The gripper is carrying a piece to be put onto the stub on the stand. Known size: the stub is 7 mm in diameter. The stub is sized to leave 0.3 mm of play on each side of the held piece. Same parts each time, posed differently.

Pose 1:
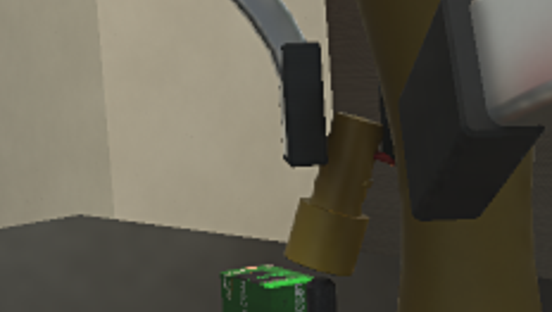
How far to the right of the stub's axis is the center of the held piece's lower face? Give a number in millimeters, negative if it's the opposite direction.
-0.3

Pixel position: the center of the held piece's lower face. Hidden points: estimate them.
(318,264)

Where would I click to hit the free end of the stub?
(320,278)

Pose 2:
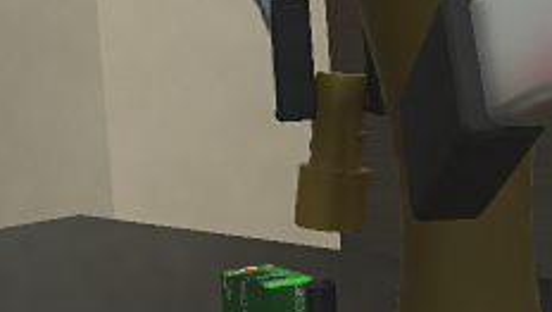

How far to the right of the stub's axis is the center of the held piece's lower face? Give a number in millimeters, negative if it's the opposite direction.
2.8

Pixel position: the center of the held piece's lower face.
(330,226)

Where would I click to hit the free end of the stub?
(320,278)
